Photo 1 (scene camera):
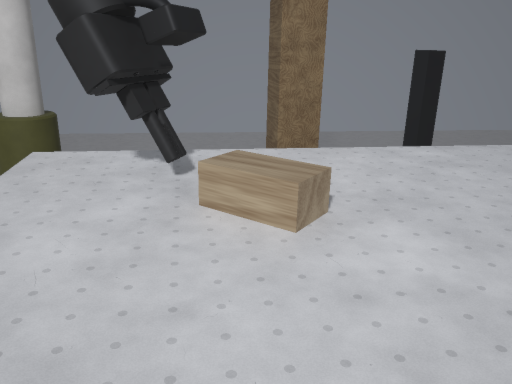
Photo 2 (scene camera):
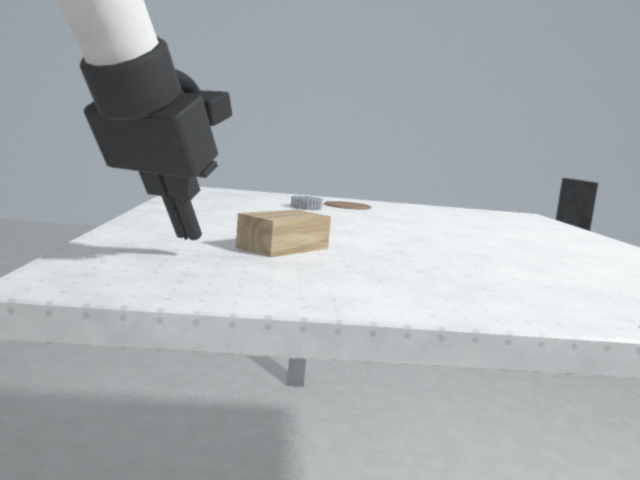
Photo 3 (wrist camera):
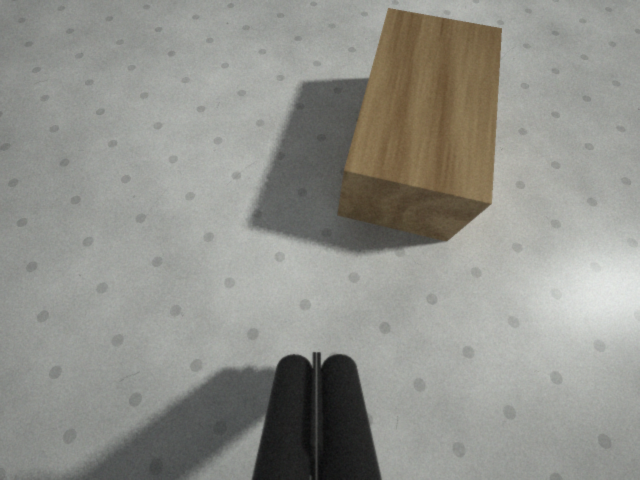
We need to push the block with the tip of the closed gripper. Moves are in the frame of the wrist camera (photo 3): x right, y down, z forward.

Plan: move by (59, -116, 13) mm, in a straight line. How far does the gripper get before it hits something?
About 64 mm

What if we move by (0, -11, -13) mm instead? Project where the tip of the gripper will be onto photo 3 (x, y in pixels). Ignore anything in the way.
(316, 353)

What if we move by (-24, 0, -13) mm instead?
(232, 390)

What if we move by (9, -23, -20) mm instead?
(348, 317)
